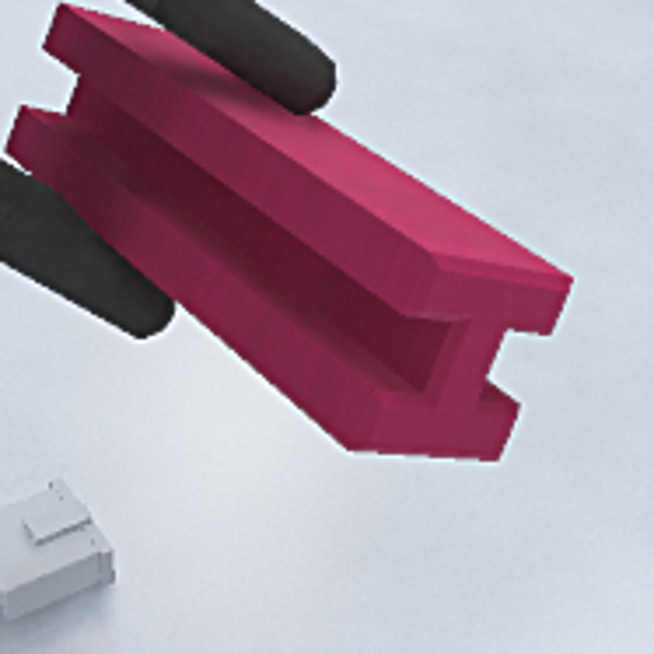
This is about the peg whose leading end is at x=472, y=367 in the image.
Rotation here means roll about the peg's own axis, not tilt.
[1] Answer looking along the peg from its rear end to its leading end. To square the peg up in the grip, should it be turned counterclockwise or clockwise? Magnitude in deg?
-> 14° counterclockwise
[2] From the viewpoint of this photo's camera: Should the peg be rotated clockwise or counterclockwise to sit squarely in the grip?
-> clockwise
